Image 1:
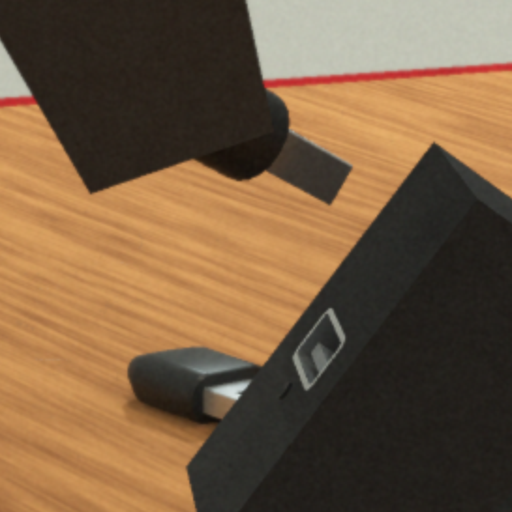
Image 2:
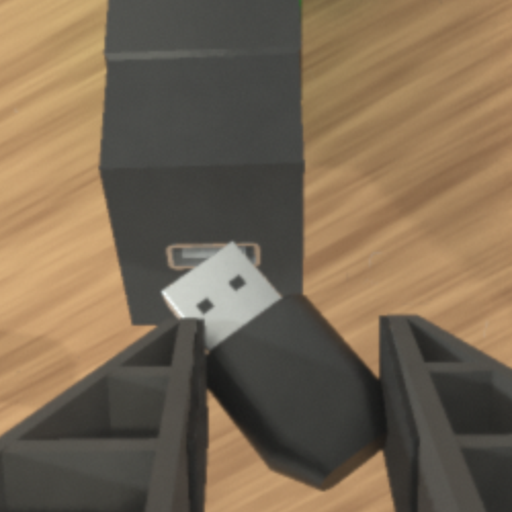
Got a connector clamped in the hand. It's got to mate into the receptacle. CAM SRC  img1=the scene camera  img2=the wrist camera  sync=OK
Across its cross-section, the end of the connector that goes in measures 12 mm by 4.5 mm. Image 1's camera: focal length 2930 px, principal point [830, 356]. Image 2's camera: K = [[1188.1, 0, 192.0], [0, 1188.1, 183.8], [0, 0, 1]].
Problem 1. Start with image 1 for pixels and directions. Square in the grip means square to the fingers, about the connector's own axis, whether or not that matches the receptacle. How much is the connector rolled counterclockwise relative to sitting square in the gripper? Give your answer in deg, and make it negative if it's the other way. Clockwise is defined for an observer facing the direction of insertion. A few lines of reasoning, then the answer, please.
Across its tip, its midline runs from [292, 183] to [315, 143]
Square in the fingers, that would run from [290, 182] to [317, 145]
So it's rolled about 8° counterclockwise
=> 8
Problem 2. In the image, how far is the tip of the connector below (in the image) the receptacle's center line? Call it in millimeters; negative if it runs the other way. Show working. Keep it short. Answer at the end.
Tip at [304, 163], receptacle at [319, 348]
Gap along the axis ≈ 12.0 mm
Pushed straight in, it lands at [403, 233]
Its miss has a component of 142.1 px up in the image
Scale that way ≈ 10.15 px/mm
Offset = 142.1 / 10.15 = 14.0 mm
=> -14.0
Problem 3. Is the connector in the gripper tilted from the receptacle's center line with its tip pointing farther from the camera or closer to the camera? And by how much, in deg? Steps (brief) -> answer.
If it were straight, the connector would be seen about 79° from end-on
It's seen about 44° from end-on
Its rear end leans 79 - 44 = 35° closer to the camera, so its tip points farther from the camera
=> Farther, 35°
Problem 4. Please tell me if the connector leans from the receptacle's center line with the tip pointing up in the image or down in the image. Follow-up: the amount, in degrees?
Up, 5°
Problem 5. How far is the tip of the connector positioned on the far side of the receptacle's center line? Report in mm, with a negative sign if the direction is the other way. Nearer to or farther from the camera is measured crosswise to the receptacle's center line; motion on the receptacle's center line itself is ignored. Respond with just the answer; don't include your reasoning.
-0.6
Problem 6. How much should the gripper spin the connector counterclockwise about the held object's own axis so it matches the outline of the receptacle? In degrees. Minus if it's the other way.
-8
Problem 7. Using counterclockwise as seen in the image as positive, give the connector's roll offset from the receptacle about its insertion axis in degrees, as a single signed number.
8
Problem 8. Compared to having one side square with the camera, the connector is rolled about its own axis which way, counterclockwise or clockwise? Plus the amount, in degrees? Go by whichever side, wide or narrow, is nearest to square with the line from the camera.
Clockwise, 1°
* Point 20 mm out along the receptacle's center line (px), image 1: [150, 233]
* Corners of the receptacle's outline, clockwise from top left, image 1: [327, 312], [342, 344], [310, 386], [296, 352]
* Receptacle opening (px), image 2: [213, 256]
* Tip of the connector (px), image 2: [199, 272]
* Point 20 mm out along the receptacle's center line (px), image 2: [213, 373]
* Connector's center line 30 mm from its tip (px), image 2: [337, 439]
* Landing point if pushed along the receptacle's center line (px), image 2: [200, 201]
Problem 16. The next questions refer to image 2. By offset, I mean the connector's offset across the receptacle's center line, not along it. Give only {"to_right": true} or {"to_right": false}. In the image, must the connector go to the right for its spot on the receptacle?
{"to_right": true}
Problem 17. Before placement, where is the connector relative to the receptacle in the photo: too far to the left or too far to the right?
It's too far to the left.
